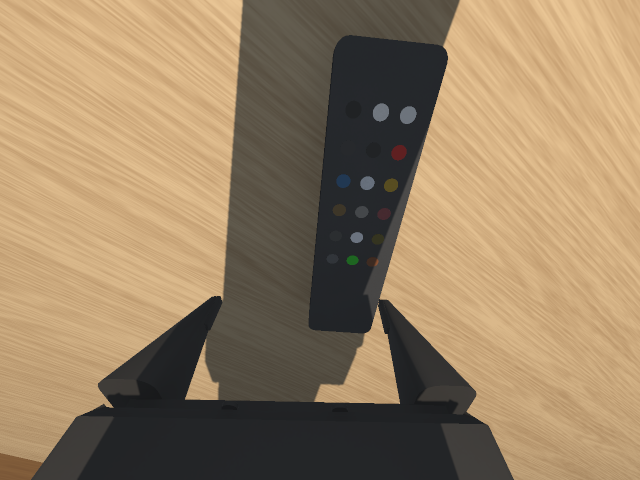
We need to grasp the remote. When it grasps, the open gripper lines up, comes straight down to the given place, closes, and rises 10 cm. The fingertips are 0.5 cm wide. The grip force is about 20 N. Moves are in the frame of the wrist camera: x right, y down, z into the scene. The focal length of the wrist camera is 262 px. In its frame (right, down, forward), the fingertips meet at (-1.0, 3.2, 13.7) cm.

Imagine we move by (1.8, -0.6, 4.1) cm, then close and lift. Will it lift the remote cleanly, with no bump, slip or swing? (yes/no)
yes

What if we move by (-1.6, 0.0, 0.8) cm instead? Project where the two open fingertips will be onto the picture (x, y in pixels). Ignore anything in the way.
(199, 295) and (347, 298)

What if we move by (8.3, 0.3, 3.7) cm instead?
(367, 290) and (490, 292)
